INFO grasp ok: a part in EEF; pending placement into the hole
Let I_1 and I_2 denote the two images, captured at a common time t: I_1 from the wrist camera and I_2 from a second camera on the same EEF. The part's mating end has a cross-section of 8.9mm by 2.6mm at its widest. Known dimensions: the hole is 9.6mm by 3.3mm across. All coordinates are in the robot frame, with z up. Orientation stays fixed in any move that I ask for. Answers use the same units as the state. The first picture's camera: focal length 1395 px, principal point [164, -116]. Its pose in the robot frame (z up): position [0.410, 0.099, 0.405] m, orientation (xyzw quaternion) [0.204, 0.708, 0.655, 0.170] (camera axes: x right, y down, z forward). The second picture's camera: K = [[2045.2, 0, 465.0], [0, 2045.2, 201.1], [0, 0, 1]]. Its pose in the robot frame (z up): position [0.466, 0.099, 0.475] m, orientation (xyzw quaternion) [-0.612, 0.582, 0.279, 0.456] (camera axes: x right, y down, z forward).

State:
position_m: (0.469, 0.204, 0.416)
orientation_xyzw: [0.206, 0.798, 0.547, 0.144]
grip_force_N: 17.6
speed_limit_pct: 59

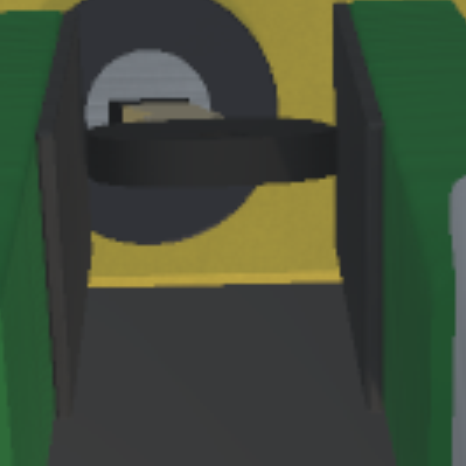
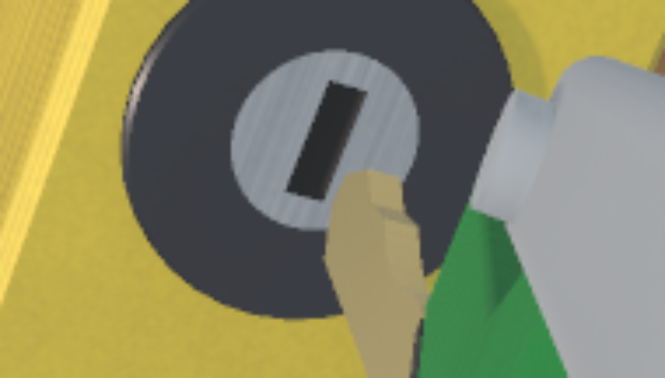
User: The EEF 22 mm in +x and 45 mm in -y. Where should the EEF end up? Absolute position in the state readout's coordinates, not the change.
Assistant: (0.491, 0.159, 0.416)
